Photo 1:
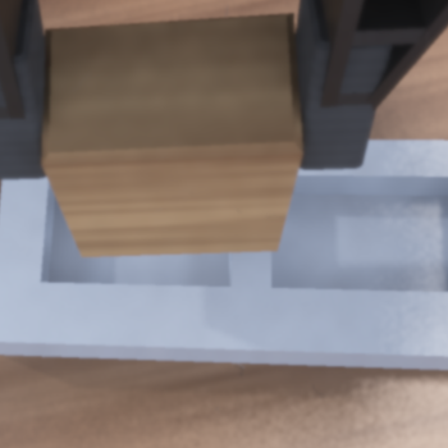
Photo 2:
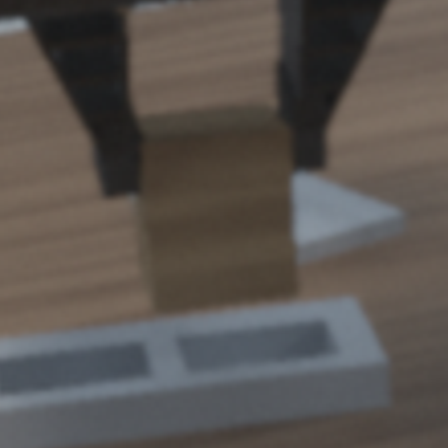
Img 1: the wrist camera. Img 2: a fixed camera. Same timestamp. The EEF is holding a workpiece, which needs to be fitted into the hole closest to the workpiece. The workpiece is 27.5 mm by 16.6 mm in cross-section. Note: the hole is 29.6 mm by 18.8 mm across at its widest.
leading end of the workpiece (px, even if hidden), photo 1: (177, 201)
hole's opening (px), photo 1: (137, 228)
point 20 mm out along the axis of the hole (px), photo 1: (129, 174)
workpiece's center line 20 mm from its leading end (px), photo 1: (172, 141)
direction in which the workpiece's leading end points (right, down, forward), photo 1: [0.12, 0.27, 0.96]
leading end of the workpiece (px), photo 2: (219, 293)
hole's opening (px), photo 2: (257, 345)
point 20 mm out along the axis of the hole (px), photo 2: (249, 247)
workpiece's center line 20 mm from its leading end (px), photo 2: (212, 192)
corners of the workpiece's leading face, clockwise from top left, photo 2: (146, 288), (277, 273), (293, 298), (158, 314)
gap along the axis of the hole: 11.5 mm
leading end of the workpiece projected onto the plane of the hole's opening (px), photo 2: (224, 349)
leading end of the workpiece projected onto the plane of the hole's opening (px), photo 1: (178, 230)
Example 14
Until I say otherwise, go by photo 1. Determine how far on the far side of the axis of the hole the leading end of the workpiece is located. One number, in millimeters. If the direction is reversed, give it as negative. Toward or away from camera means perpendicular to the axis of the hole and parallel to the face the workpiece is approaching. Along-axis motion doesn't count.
-1.0
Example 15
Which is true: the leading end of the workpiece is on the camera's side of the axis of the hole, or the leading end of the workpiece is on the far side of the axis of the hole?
camera's side
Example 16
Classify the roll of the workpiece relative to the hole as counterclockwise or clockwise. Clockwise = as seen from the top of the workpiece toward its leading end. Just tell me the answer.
counterclockwise
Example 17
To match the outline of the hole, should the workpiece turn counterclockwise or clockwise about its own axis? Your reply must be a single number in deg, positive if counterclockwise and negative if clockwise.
-3
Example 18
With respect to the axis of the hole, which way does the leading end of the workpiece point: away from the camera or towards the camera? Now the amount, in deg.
1 degree away
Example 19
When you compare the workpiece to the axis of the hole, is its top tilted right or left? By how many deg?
1 degree left
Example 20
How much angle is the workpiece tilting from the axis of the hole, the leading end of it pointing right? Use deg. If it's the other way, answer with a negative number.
1
